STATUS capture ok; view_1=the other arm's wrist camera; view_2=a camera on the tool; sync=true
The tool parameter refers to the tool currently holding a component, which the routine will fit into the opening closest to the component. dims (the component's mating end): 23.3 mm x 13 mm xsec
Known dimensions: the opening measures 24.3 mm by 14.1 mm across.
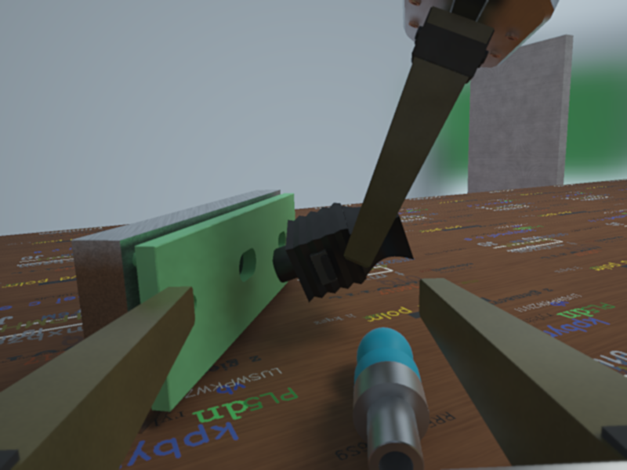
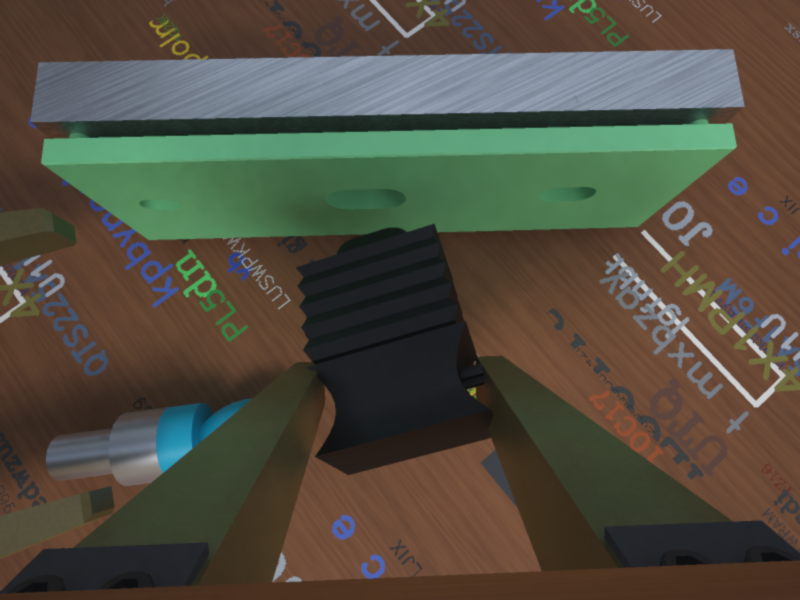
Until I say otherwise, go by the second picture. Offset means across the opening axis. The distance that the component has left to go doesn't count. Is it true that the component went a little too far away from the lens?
Yes
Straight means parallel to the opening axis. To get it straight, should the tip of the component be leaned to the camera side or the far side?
Lean it 19.7° to the camera side.
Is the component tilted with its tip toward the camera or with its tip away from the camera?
It's tilted 19.7° with its tip away from the camera.
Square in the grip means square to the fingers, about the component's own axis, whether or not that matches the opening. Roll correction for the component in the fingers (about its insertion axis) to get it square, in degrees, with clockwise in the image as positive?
14.7°
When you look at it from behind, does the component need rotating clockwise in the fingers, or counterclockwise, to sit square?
clockwise
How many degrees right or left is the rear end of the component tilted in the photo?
7.6° right.
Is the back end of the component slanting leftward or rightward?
It slants rightward.
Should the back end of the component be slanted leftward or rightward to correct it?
It should be slanted leftward.
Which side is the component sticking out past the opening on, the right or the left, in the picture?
right
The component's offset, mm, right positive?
2.1 mm
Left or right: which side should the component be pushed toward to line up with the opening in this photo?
left
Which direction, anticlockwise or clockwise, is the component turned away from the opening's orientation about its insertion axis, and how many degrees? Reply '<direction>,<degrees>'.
anticlockwise,13.2
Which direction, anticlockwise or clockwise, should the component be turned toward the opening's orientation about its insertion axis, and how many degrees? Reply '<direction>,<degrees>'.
clockwise,13.2
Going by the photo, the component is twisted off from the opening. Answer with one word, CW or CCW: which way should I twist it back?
CW
